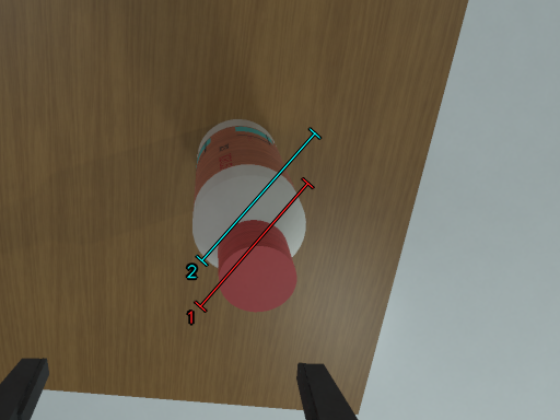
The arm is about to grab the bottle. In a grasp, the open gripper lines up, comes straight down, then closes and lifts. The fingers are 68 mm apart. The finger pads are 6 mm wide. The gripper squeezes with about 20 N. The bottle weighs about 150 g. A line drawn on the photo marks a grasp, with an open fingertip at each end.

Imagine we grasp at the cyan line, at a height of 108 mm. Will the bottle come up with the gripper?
No.
